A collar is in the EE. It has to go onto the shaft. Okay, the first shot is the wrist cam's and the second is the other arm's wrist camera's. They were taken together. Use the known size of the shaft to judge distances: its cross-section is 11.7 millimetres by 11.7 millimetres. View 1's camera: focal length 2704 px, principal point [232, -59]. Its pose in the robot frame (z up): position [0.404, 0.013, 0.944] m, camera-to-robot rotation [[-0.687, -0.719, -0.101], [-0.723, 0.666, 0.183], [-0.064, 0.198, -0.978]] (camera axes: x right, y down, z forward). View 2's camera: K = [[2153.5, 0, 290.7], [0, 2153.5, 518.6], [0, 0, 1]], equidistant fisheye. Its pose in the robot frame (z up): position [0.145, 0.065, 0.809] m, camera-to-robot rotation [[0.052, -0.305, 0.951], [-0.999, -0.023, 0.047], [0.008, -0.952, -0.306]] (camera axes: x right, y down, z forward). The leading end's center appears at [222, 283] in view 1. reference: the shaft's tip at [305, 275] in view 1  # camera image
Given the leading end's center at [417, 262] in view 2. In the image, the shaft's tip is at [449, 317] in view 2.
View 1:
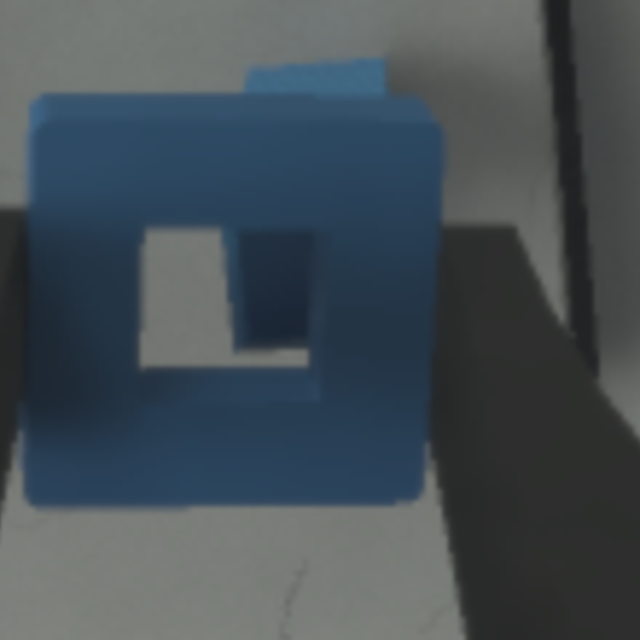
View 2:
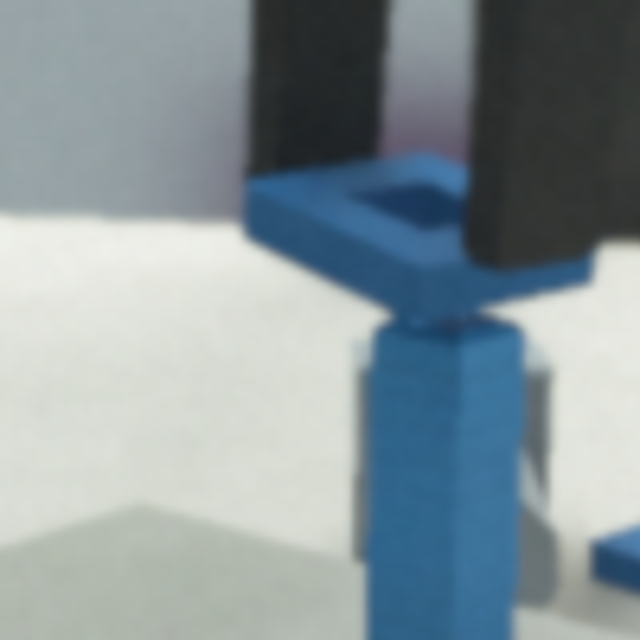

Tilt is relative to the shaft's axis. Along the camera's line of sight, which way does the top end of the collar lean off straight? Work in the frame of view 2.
Toward the camera
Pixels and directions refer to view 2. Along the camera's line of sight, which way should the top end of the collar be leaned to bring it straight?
Away from the camera
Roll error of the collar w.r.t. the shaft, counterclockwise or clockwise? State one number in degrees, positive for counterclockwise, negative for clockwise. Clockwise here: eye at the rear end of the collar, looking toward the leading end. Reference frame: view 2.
-8
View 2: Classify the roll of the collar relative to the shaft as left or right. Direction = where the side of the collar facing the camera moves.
left
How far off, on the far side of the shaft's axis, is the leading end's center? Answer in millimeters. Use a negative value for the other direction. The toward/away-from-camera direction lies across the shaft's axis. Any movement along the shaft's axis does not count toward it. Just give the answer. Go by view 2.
4
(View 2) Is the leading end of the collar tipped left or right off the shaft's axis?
left
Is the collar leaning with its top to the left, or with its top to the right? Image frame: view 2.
Top to the right
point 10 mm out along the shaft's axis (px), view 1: [300, 322]
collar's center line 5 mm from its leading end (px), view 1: [231, 309]
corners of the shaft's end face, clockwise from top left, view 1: [234, 218], [364, 208], [376, 332], [248, 342]
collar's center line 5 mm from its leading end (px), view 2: [423, 217]
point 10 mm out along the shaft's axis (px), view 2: [451, 222]
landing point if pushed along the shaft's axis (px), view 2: [416, 307]
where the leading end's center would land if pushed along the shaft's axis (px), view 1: [227, 261]
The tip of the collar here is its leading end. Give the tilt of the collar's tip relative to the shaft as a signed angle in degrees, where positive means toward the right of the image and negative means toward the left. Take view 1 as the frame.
-11°
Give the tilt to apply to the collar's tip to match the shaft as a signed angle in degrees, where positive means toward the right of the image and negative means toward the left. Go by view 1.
+11°
